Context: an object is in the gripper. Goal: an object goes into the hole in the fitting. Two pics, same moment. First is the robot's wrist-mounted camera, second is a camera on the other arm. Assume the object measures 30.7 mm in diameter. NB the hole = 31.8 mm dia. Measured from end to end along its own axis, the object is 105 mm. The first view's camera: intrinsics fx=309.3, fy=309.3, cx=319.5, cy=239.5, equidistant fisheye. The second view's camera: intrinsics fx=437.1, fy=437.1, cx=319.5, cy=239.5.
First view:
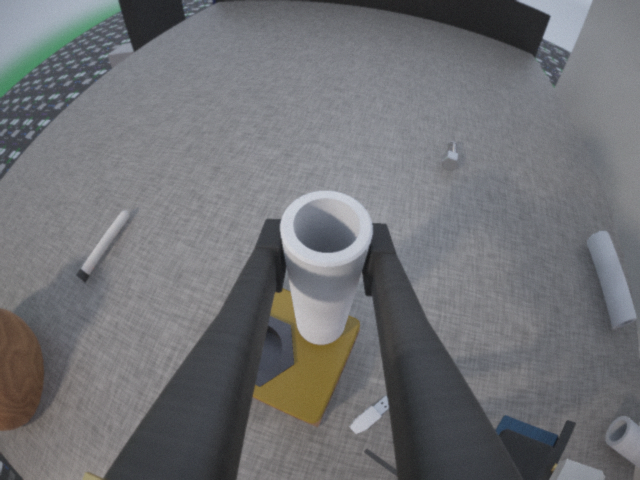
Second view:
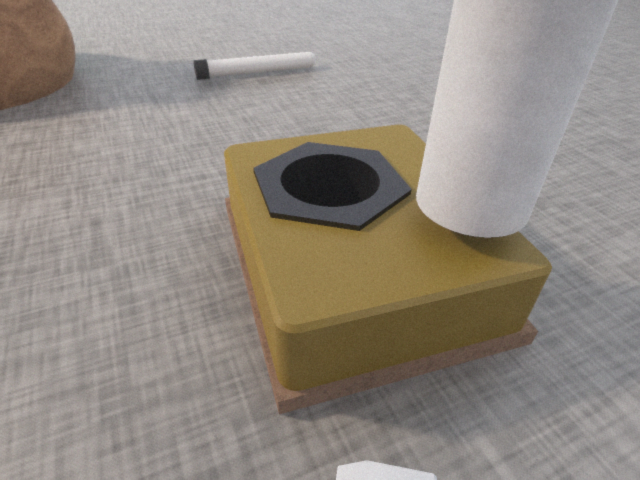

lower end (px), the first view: (321, 321)
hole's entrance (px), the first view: (257, 346)
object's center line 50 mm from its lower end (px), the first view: (322, 290)
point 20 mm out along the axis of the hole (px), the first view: (251, 339)
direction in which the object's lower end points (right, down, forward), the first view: [-0.02, 0.54, 0.84]
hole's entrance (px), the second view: (330, 178)
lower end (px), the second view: (471, 202)
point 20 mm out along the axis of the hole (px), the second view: (332, 119)
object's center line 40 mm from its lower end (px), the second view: (515, 54)
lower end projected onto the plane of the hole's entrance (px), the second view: (467, 216)
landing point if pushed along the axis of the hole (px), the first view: (320, 323)

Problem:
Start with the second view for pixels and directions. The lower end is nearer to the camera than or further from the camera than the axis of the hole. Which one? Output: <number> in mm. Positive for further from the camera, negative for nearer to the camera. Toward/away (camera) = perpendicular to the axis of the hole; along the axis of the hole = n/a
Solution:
-10.4

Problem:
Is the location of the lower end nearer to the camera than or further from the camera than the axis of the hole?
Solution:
nearer

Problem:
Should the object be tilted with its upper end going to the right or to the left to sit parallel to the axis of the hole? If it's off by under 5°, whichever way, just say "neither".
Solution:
neither

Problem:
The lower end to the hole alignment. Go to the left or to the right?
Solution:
left
